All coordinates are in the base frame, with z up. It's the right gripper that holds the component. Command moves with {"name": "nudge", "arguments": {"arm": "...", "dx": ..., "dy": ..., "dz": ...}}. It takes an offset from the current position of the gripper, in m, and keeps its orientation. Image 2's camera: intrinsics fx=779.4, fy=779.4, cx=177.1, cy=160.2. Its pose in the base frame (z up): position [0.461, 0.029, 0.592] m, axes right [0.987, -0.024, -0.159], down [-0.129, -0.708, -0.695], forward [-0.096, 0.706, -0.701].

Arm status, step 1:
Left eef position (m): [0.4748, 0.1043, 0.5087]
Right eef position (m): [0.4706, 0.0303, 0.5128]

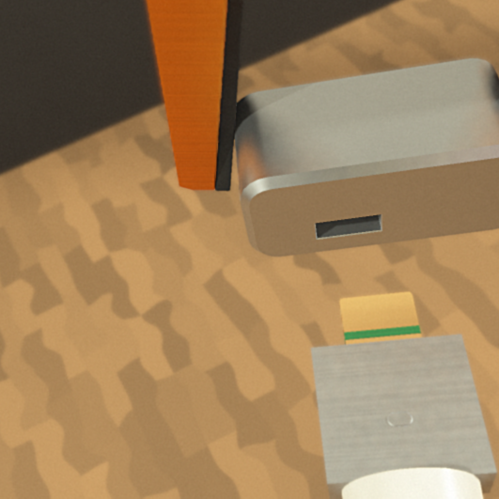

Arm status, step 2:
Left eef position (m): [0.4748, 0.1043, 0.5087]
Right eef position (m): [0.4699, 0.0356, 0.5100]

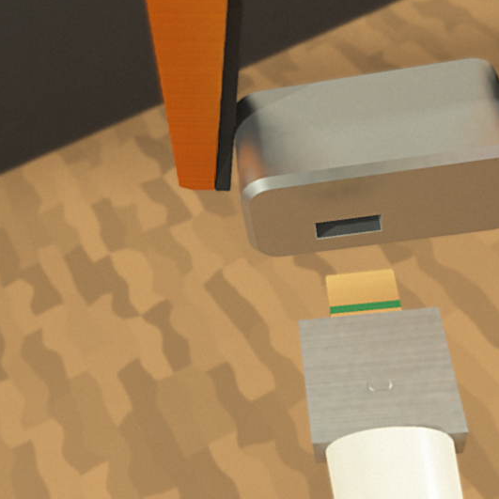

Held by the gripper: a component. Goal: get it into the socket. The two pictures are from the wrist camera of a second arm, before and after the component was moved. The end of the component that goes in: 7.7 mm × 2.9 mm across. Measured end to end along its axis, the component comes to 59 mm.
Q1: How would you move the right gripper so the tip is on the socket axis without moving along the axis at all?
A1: {"name": "nudge", "arguments": {"arm": "right", "dx": 0.0000, "dy": 0.0000, "dz": 0.0001}}
